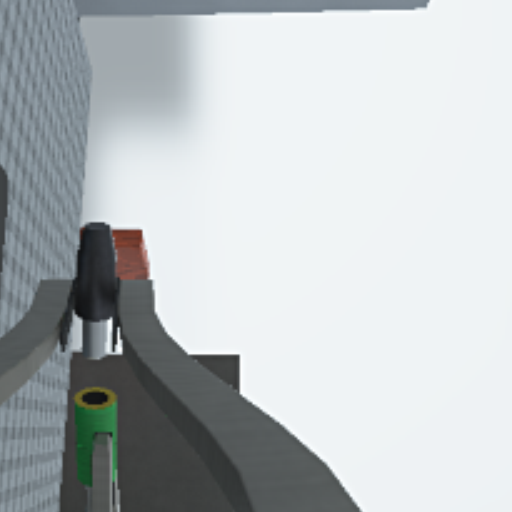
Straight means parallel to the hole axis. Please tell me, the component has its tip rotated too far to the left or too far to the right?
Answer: Too far to the left.

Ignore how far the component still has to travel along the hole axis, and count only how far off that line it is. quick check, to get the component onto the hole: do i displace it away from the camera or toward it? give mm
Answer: toward the camera, 2 mm
